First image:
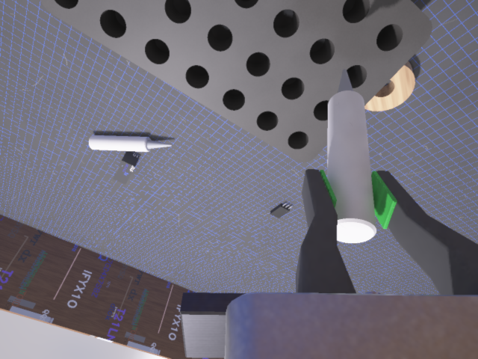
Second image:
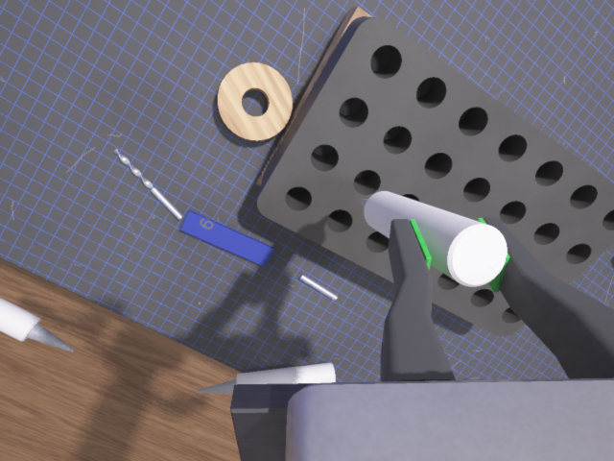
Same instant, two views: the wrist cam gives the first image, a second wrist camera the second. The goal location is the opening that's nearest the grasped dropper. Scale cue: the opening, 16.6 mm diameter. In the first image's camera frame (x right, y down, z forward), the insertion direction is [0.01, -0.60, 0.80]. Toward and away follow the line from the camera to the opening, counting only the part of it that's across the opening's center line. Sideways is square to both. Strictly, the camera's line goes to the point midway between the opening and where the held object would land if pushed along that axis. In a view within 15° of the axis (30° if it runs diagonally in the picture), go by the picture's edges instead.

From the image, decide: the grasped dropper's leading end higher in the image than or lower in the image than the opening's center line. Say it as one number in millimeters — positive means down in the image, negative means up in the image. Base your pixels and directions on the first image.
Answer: 2.5
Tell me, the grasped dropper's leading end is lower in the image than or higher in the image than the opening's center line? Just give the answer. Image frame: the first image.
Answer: Lower
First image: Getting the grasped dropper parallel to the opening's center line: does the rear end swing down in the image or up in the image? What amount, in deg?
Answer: Up, 15°
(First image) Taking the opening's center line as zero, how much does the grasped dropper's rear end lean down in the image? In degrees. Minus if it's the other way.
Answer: 15
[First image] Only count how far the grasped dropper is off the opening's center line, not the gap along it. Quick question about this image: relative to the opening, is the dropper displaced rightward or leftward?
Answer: It's displaced rightward.
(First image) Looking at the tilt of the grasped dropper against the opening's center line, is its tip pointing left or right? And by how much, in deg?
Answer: Right, 10°
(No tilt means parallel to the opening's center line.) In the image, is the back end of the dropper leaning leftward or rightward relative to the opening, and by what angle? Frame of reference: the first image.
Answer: Leftward, 10°
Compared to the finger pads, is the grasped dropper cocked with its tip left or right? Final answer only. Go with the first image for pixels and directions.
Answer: Right
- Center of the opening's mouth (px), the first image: (322, 51)
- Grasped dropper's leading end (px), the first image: (344, 70)
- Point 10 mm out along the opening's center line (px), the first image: (325, 56)
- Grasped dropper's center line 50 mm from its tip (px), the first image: (346, 128)
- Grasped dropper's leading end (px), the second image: (362, 201)
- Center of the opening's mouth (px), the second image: (367, 182)
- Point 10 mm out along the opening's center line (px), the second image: (369, 189)
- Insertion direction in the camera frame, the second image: [-0.01, -0.48, 0.88]
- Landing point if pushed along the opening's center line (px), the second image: (355, 179)
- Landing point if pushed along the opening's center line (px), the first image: (332, 55)
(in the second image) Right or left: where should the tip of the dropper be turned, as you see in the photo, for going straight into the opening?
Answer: right
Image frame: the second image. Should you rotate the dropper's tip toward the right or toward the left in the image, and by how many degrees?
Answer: Toward the right, 14°
